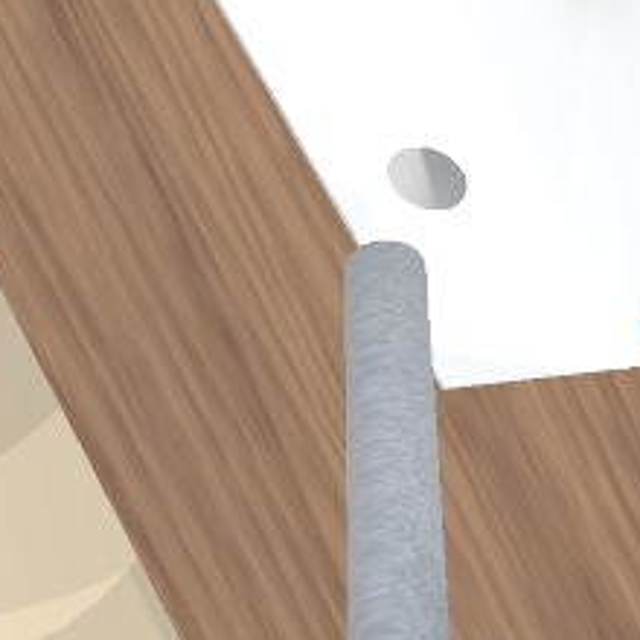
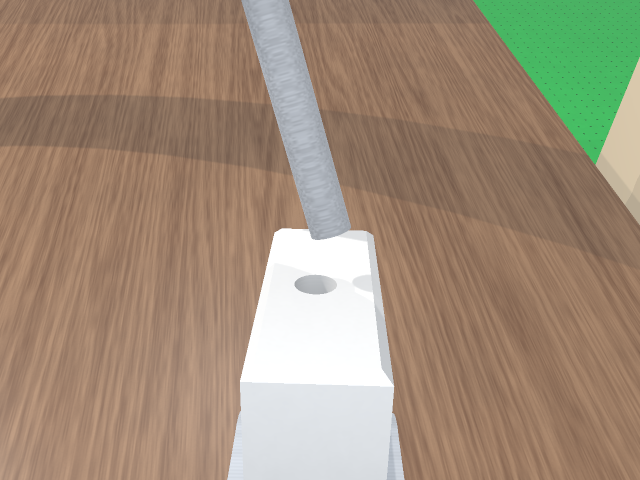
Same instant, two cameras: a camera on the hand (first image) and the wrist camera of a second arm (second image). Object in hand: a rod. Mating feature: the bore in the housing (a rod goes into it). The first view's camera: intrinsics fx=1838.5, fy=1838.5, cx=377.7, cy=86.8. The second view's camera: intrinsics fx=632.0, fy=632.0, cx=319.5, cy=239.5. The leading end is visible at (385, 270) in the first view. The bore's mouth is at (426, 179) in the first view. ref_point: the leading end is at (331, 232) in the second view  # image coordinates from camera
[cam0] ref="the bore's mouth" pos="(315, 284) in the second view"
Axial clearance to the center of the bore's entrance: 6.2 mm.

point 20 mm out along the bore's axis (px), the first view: (324, 419)
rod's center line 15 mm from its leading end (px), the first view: (392, 464)
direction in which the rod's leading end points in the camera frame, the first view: [-0.02, -0.61, 0.79]
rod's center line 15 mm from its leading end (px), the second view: (295, 107)
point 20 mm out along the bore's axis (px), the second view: (319, 118)
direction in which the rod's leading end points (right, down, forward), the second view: [0.27, 0.93, 0.27]
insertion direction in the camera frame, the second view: [-0.02, 0.92, 0.40]
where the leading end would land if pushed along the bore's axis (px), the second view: (329, 278)
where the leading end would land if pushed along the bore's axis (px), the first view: (414, 203)

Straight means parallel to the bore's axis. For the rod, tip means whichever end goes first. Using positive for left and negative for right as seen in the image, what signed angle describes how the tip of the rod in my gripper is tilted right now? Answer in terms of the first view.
17°

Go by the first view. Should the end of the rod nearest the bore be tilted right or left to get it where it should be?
right

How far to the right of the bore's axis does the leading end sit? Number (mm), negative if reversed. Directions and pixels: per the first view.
-0.1

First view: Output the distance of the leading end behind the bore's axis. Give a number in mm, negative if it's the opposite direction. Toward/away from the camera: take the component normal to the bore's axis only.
2.3

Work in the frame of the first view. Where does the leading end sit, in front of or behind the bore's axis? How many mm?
2.3 mm behind

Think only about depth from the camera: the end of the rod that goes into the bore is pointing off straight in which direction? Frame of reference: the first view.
Away from the camera

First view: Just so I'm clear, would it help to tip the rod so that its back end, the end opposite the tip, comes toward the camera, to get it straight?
No

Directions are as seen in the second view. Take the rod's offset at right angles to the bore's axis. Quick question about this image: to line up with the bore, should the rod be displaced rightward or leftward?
It should be displaced leftward.
